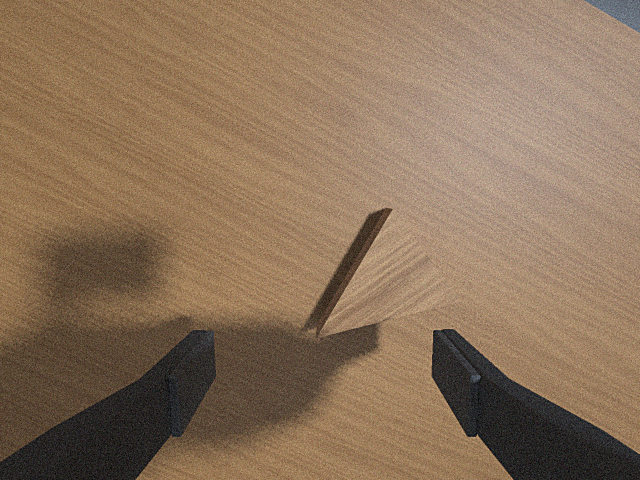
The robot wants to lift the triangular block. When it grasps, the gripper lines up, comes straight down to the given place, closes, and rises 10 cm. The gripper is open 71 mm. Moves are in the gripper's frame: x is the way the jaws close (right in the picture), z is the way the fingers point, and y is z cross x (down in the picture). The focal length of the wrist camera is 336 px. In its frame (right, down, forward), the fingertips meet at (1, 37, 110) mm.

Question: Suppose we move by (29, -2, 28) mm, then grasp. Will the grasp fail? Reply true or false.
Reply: false
